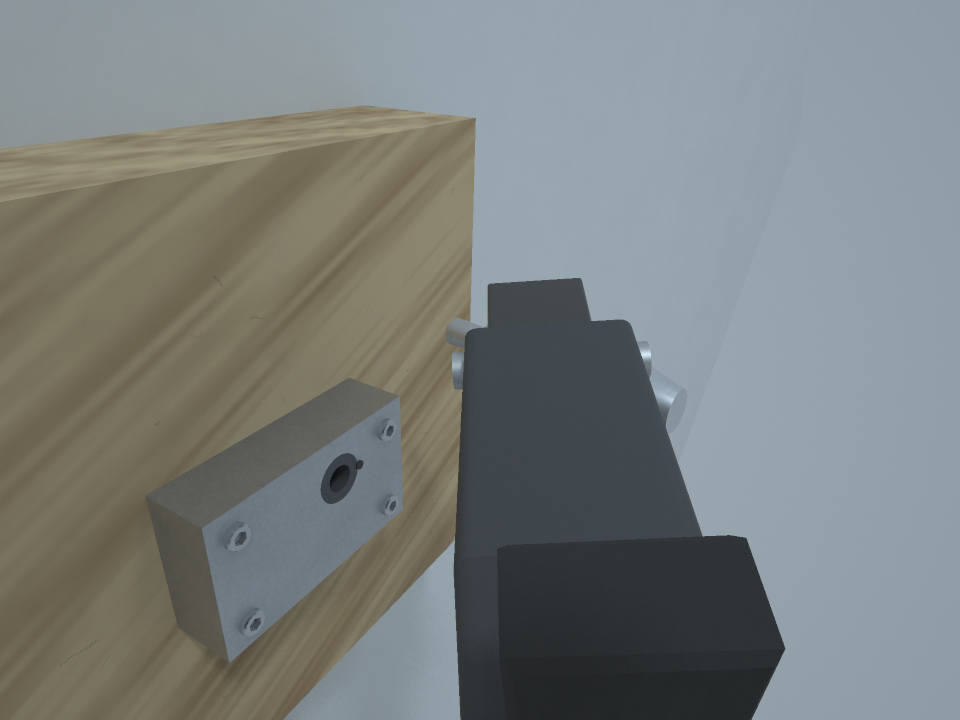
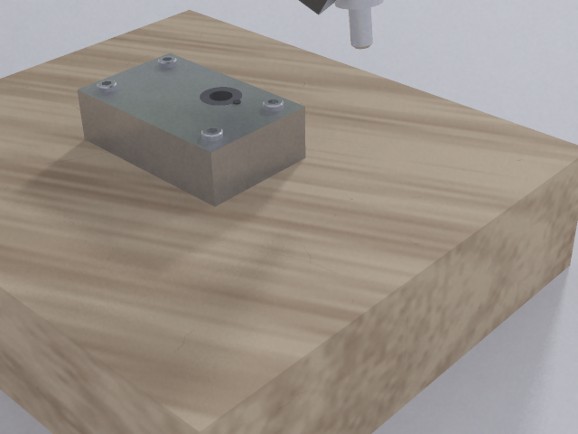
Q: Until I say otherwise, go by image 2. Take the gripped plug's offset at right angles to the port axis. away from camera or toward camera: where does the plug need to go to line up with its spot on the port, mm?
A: toward camera, 3.4 mm
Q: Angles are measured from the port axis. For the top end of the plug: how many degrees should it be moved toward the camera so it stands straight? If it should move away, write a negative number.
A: +5.6°
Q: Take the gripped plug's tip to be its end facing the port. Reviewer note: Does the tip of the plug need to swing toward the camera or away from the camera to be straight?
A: The tip needs to swing 5.6° away from the camera.
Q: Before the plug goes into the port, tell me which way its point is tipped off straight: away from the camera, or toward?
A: Toward
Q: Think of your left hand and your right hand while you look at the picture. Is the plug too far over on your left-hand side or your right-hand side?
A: It's too far over on the right-hand side.
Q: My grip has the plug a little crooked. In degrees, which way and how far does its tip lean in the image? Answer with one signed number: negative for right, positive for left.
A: -4.6°
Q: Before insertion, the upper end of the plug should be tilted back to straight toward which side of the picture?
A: Right
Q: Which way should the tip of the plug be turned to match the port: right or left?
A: Left
